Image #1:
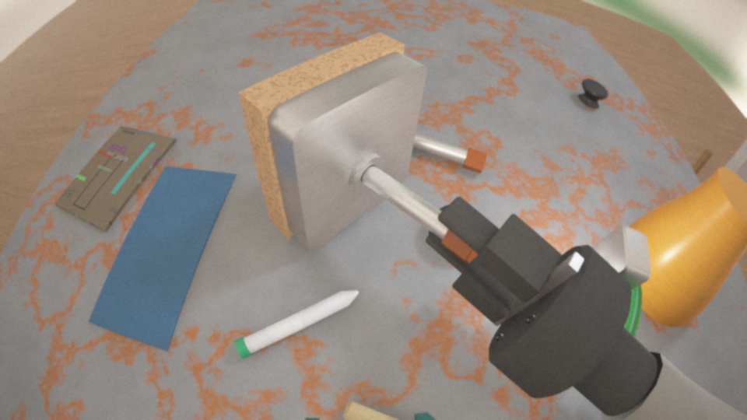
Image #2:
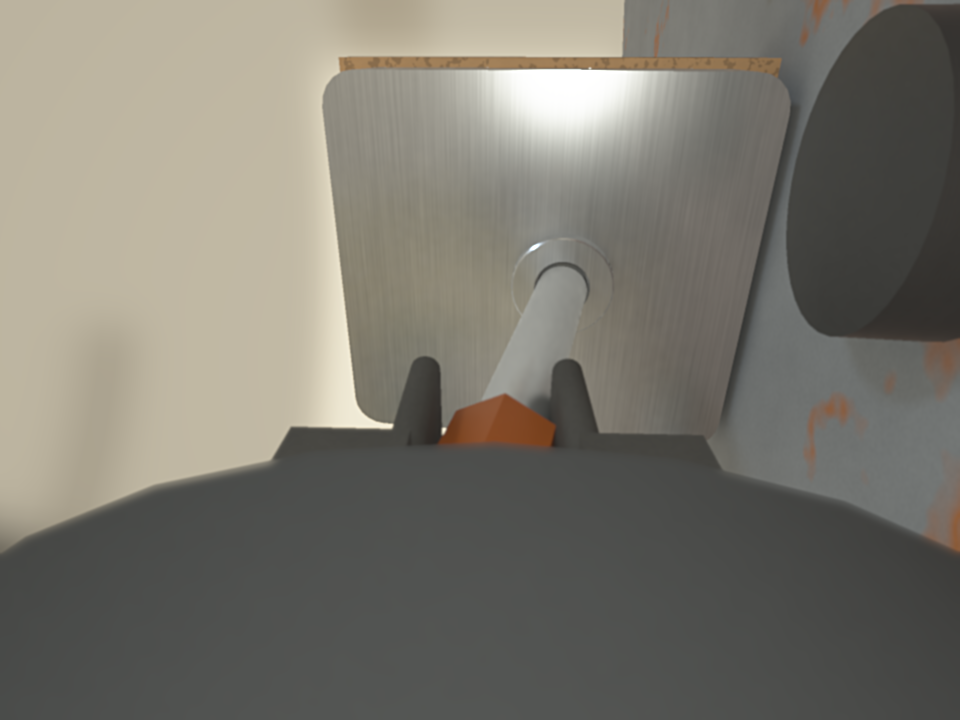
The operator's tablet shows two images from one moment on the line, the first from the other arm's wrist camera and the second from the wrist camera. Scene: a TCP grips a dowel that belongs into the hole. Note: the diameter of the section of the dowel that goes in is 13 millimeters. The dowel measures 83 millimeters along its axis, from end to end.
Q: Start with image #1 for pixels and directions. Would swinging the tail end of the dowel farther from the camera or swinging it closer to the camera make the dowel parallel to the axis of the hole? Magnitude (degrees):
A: farther, 7 degrees
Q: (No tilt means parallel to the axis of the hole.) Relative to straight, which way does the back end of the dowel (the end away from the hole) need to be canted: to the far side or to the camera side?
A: Far side
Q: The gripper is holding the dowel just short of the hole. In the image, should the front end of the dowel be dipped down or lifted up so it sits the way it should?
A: up
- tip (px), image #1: (369, 175)
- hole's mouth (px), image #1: (368, 174)
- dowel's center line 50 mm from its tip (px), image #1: (430, 217)
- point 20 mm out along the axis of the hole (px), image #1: (391, 192)
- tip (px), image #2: (561, 289)
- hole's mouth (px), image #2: (561, 288)
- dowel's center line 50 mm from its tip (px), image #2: (523, 389)
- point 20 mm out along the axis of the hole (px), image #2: (561, 319)
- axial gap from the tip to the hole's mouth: 1 mm
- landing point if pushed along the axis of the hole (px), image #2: (561, 288)
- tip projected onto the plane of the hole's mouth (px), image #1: (368, 174)
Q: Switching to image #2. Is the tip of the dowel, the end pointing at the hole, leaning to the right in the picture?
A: Yes
